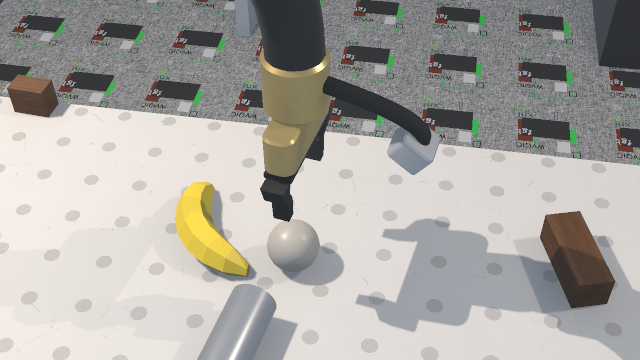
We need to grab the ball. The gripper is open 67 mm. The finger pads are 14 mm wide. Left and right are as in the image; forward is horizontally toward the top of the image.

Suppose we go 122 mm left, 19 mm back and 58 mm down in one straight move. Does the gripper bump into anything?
No.
